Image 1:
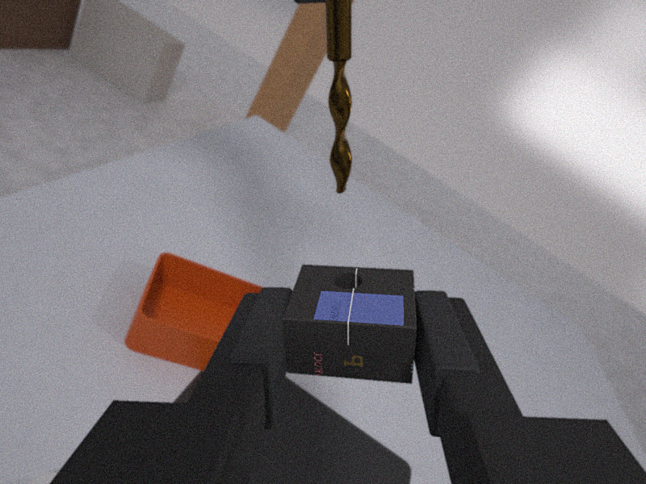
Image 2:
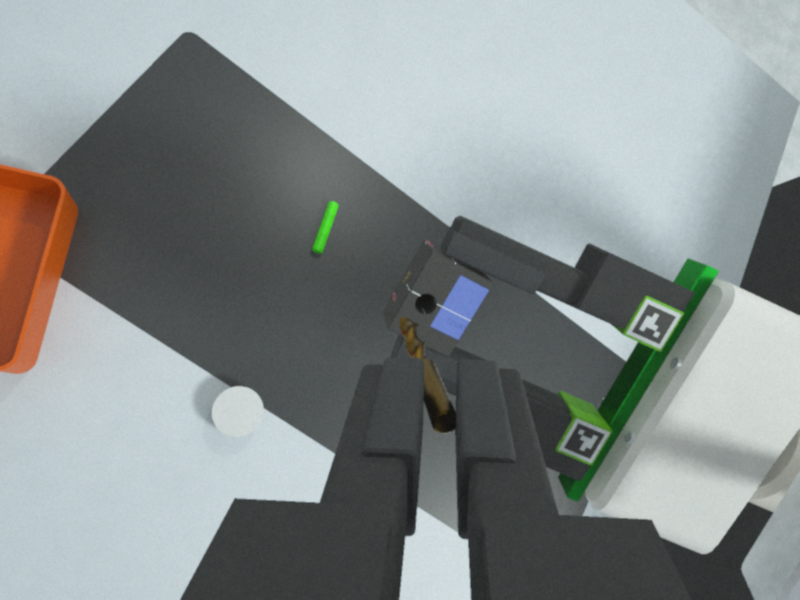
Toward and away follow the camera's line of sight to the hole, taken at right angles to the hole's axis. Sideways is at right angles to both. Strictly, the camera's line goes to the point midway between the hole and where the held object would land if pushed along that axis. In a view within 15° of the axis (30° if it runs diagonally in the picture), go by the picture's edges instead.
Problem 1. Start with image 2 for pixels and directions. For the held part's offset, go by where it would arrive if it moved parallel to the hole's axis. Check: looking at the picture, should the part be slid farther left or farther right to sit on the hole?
Farther right
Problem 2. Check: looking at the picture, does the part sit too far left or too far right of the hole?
Too far left
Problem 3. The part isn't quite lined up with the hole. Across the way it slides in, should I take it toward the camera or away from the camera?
away
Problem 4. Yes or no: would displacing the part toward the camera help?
No
